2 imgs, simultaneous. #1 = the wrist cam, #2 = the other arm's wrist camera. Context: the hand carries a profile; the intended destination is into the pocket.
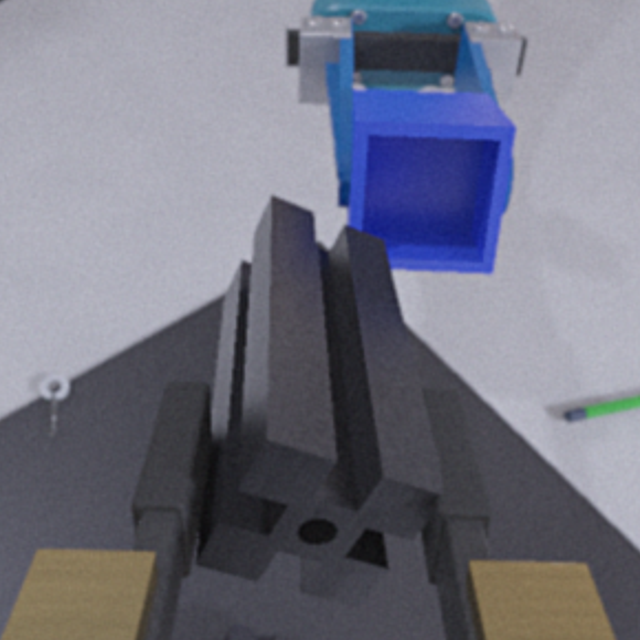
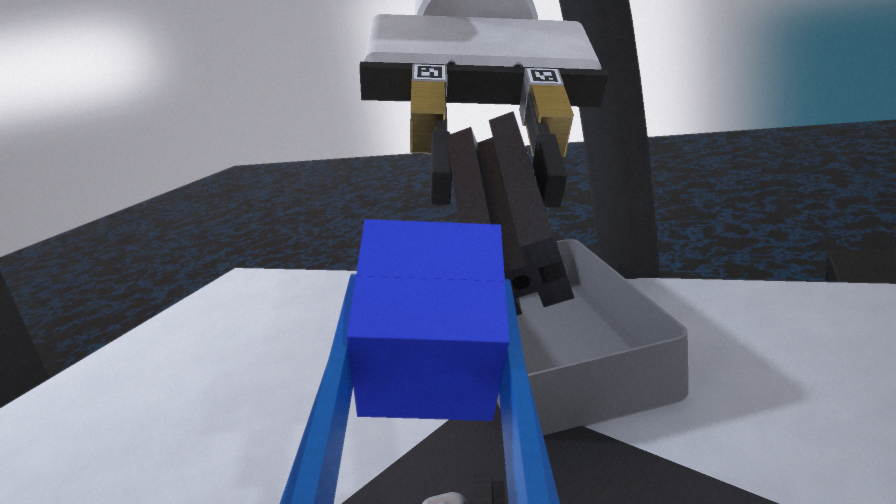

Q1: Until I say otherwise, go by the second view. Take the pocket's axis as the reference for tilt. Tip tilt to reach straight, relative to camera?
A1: 6° away from the camera.

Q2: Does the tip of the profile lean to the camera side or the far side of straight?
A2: It leans to the camera side, by 6°.

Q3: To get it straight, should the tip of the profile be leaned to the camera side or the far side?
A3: Lean it 6° to the far side.

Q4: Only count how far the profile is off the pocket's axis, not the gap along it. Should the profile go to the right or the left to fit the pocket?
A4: It should go to the left.

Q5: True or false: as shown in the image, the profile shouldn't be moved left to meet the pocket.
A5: False

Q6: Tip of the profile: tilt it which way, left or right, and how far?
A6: 5° to the left

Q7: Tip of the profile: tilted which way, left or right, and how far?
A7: 5° to the right

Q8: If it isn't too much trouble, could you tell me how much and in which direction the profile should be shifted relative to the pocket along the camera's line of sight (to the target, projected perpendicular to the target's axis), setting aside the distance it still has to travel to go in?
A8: 18.5 mm toward the camera

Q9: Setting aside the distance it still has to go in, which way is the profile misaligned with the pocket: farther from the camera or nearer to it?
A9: Farther
